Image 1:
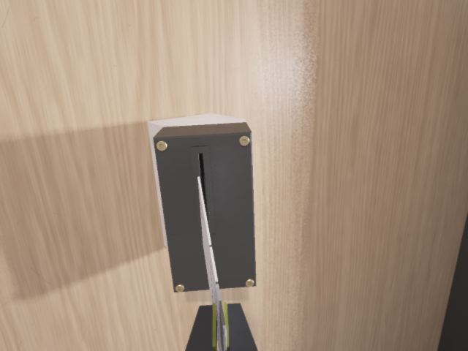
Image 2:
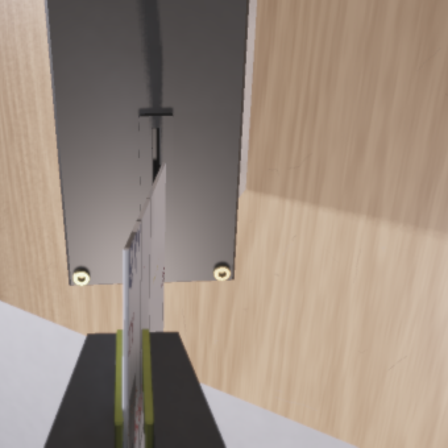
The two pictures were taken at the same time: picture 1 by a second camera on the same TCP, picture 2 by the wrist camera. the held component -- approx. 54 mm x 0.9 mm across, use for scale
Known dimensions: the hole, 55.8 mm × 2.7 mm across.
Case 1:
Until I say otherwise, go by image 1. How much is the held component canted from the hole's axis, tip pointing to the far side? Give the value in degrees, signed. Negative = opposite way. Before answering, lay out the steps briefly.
Tip at [201, 213]
50 mm back along its center line: [212, 284]
If it were straight, that would be at [196, 261]
The difference has a component of 24.8 px to the far side
At about 1.85 px/mm, that's 24.8 / 1.85 = 13.4 mm
Its back end leans asin(13.4 / 50) = 16° that way, so its tip points to the near side
=> -16
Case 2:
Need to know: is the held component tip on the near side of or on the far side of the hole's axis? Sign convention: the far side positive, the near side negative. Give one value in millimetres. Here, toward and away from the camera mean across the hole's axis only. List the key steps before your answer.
Image 1: tip at [201, 213], hole at [203, 192]
Image 2: tip at [163, 248], hole at [157, 199]
Let g be the gap along the axis, d the offset away from image 1's camera, and s the offset to the right in image 1
s ≈ -0.3 mm
In image 1 it looks 12.5 mm out along the axis: 0.37 g + 0.93 d = 12.5
In image 2 it looks 15.1 mm out along the axis: 0.5 g - 0.84 d - 0.21 s = 15.1
Solving: g = 31.6 mm, d = 0.9 mm
=> 0.9
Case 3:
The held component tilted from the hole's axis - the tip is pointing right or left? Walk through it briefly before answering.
Tip at [201, 213]
50 mm back along its center line: [212, 284]
If it were straight, that would be at [196, 261]
The difference has a component of 19.1 px right
At about 2.19 px/mm, that's 19.1 / 2.19 = 8.7 mm
Its back end leans asin(8.7 / 50) = 10° that way, so its tip points left
=> left
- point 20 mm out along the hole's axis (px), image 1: [202, 204]
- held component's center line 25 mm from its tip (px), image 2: [156, 277]
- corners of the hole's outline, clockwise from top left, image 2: [152, 128], [160, 128], [161, 263], [154, 263]
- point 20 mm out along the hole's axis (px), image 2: [160, 230]
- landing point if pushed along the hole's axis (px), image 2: [158, 197]
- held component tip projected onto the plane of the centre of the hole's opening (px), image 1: [203, 193]
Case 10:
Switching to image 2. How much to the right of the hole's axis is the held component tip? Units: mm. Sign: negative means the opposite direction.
0.5
